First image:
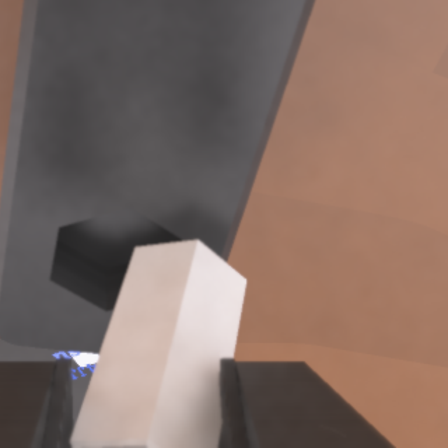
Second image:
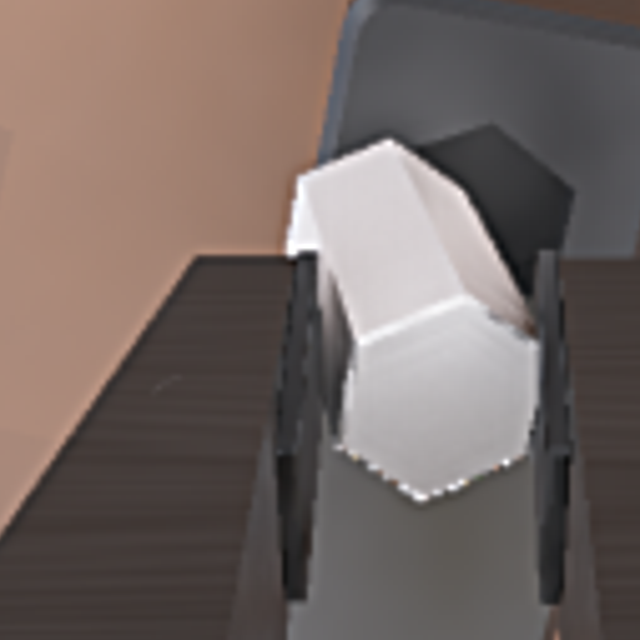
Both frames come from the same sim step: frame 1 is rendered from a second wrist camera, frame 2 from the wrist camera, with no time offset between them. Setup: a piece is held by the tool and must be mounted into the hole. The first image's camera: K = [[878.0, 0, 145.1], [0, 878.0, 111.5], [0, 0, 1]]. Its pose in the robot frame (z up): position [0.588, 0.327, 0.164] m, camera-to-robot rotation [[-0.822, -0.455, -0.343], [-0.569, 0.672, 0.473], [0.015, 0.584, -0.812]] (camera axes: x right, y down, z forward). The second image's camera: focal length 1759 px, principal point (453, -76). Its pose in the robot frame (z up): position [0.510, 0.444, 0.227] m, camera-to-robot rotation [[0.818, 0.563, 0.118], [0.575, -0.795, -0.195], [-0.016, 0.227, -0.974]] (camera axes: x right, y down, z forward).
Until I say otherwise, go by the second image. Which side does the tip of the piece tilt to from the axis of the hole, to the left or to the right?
Left

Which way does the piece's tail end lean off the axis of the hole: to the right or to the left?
Right

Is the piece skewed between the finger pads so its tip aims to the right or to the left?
Left

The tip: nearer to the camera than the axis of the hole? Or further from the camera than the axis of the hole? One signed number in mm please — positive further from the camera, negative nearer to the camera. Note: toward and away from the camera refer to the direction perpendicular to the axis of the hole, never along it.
0

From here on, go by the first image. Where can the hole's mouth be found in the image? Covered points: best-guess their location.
(117, 262)

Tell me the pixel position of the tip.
(184, 284)

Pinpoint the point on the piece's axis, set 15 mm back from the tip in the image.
(160, 378)

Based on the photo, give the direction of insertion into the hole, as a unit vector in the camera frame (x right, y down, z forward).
[-0.01, -0.58, 0.81]

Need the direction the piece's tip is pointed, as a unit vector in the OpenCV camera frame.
[0.22, -0.54, 0.81]

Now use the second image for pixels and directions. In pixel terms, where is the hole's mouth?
(472, 223)

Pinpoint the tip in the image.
(373, 226)

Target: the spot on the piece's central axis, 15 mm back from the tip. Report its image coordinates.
(406, 307)

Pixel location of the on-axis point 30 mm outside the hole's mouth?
(469, 390)

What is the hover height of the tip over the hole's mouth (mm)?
3

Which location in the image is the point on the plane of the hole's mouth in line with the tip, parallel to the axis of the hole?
(375, 212)

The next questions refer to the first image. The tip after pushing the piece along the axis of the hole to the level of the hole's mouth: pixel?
(183, 266)

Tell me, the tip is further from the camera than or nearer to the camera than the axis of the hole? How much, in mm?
1 mm further
